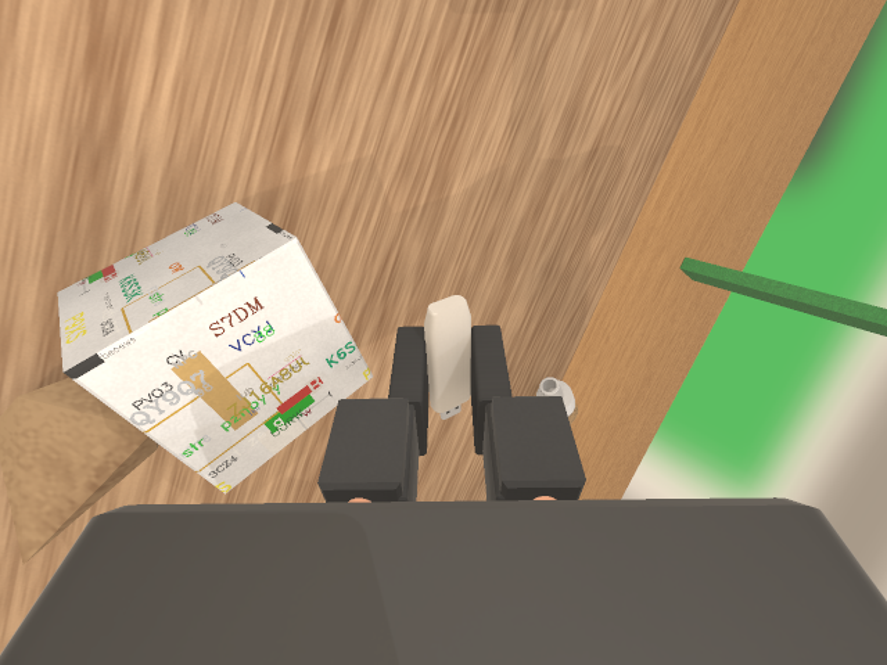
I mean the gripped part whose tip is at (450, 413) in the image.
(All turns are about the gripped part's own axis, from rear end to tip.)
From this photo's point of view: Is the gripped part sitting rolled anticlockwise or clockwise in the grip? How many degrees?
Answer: Anticlockwise, 31.5°
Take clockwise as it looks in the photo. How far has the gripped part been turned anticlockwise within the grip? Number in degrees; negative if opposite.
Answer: 31.5
